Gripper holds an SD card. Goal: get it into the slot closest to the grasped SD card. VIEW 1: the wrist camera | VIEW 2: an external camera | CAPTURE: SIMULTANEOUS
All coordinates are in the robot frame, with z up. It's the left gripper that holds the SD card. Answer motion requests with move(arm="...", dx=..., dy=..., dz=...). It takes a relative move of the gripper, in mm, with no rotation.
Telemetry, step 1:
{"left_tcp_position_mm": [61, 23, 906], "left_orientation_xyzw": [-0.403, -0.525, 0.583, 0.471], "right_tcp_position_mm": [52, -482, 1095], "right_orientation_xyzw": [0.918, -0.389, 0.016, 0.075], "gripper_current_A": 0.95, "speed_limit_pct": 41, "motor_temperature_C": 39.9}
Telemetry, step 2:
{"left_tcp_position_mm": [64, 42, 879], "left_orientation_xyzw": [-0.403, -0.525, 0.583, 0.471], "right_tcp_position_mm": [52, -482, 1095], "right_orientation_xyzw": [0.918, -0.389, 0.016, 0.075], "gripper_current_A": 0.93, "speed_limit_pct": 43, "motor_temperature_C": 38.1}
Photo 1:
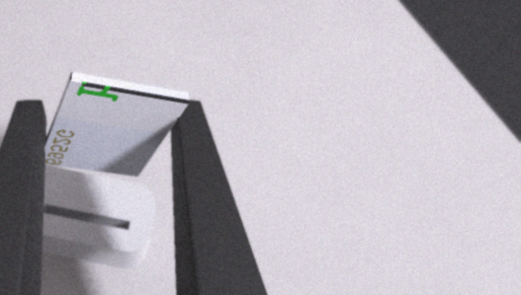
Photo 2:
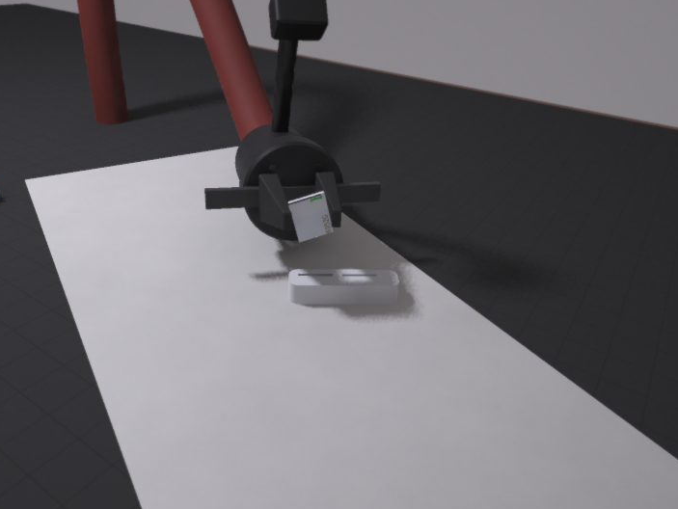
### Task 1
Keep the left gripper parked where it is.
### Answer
move(arm="left", dx=0, dy=0, dz=0)
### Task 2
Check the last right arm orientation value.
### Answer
[0.918, -0.389, 0.016, 0.075]
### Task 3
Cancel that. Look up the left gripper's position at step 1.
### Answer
[61, 23, 906]
